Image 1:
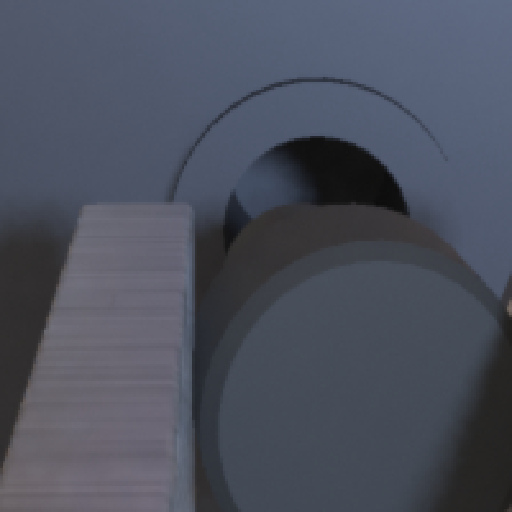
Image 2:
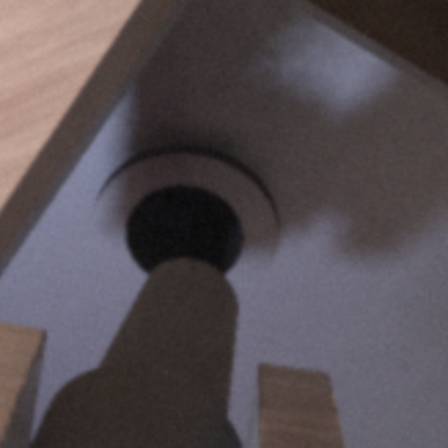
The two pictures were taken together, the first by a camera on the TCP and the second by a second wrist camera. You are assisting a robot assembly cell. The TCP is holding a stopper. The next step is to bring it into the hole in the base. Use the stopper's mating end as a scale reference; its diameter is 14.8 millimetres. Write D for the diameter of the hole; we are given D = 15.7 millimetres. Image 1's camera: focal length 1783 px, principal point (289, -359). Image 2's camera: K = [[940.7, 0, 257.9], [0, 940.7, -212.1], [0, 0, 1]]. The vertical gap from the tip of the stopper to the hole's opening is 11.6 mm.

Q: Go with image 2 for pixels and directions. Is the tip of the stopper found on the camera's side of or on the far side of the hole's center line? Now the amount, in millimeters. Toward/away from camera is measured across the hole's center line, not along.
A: camera's side, 0.9 mm

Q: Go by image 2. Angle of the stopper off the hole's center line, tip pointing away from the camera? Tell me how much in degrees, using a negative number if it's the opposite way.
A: 0.6

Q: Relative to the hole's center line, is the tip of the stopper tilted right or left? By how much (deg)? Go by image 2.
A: right, 7.3°

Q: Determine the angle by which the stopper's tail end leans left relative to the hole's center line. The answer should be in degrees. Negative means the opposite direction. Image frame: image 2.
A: 7.3

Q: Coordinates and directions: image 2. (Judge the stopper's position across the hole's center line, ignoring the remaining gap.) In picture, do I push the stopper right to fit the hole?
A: No

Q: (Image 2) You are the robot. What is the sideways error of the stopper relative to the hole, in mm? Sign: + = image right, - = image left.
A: +2.0 mm

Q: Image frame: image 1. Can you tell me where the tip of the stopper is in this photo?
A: (297, 280)

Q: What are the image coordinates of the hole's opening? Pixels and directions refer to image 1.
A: (317, 232)

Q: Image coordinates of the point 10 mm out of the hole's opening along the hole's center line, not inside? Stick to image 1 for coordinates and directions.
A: (321, 262)

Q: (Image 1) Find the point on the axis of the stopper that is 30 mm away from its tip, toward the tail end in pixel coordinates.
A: (372, 418)

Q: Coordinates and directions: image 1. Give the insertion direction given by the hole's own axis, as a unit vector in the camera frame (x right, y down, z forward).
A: [-0.02, 0.09, 1.00]

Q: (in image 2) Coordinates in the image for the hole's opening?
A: (184, 236)

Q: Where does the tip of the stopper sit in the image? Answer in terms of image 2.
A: (190, 302)

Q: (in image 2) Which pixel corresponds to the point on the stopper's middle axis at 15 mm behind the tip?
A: (156, 409)

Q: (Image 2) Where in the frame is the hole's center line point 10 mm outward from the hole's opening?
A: (174, 295)

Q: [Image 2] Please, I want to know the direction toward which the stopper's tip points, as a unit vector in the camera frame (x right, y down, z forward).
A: [0.16, -0.21, 0.96]

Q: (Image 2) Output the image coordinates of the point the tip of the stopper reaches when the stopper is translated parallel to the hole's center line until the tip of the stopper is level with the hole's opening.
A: (200, 233)

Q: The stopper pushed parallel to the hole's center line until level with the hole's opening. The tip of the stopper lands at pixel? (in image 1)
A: (293, 243)

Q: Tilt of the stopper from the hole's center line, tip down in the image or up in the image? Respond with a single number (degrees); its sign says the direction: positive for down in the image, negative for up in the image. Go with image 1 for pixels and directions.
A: -0.5

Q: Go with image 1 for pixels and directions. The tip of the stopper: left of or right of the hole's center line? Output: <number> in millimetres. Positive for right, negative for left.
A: -1.9
